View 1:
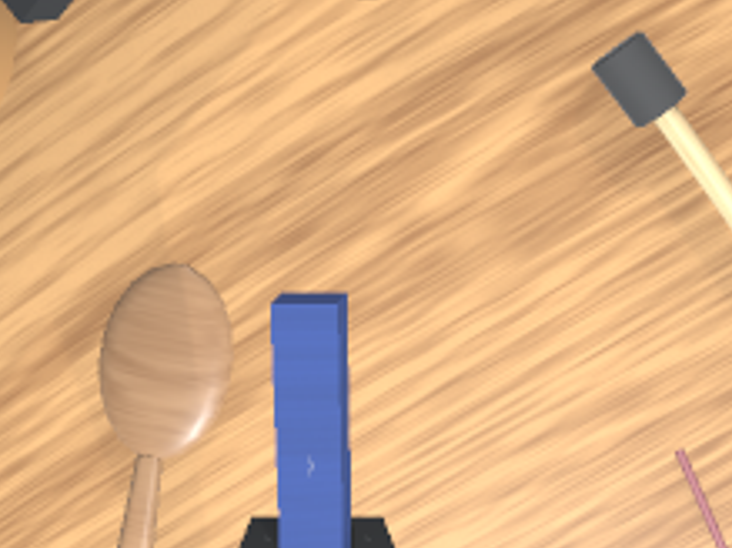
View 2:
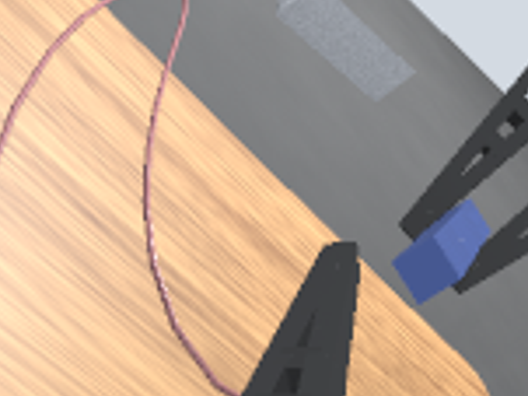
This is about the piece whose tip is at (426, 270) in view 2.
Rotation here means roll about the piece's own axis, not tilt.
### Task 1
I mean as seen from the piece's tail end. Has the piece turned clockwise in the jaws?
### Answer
No

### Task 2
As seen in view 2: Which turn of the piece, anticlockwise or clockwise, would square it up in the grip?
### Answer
Anticlockwise

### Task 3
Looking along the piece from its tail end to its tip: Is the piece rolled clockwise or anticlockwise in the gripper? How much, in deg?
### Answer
9° anticlockwise

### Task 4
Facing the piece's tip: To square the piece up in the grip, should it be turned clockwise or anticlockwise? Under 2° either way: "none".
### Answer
Anticlockwise
